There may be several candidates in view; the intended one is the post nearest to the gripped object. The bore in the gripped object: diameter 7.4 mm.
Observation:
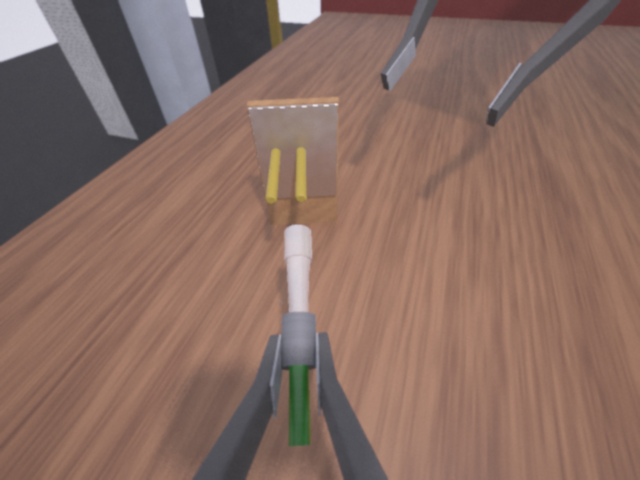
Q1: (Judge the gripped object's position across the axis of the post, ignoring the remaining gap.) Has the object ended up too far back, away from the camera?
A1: No
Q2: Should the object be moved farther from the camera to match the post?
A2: Yes
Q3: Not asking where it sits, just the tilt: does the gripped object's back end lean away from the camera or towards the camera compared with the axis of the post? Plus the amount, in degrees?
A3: 13° away
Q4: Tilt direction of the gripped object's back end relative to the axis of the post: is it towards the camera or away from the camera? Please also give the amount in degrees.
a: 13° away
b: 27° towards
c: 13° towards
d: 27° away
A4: a
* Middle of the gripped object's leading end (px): (297, 231)
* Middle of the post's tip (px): (301, 198)
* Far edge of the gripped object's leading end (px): (297, 238)
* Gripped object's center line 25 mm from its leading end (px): (298, 274)
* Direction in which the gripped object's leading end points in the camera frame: [-0.05, -0.86, 0.51]
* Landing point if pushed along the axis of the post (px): (298, 197)
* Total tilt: 13°
